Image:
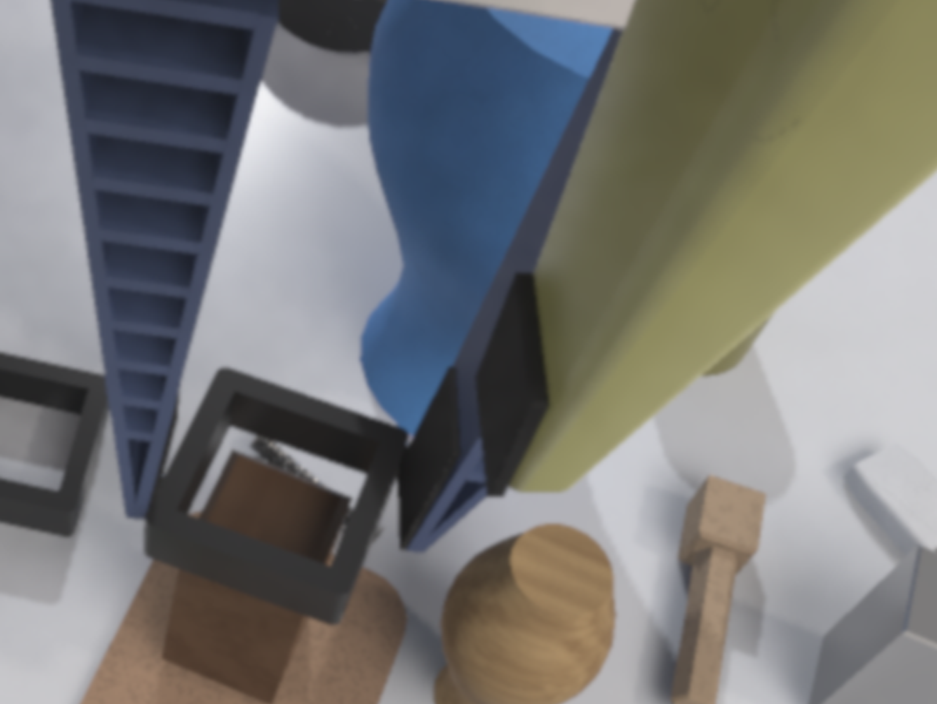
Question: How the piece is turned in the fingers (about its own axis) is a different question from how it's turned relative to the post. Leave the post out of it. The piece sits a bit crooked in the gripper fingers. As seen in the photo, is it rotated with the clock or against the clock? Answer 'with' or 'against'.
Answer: with

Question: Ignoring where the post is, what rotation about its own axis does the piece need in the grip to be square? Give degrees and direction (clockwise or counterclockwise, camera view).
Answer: 19.4° counterclockwise

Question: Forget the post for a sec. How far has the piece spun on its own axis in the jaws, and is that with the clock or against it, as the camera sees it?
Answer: 19.4 degrees with the clock

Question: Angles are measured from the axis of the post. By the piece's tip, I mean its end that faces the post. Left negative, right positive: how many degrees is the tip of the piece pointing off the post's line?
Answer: 3.2°

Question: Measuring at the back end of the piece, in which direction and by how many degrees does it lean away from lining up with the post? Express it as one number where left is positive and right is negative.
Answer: +3.2°

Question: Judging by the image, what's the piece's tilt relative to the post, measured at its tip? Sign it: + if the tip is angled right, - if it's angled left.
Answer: 3.2°
